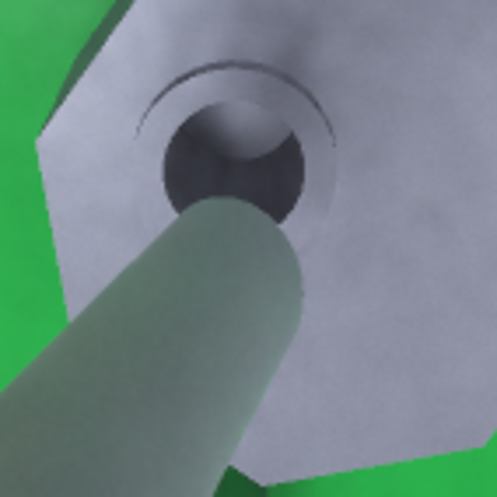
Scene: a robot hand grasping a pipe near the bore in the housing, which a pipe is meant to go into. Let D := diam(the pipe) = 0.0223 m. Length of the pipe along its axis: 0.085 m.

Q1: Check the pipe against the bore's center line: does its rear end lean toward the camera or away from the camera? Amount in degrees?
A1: toward, 12 degrees
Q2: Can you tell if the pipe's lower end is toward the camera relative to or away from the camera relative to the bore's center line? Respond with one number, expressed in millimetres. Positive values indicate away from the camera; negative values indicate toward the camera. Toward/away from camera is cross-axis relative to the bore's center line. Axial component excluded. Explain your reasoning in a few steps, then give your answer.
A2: Leading end at x=228, y=284, bore at x=233, y=170
Gap along the axis ≈ 32.2 mm
Pushed straight in, it lands at x=237, y=150
Its miss has a component of 20.8 px toward the camera
Scale that way ≈ 5.51 px/mm
Offset = 20.8 / 5.51 = 3.8 mm
=> -3.8
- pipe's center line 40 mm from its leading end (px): x=88, y=474
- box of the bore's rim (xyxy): [162, 101, 304, 240]
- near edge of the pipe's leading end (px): x=239, y=199
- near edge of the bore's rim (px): x=239, y=101
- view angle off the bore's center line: 32 degrees
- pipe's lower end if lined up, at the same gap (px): x=223, y=309
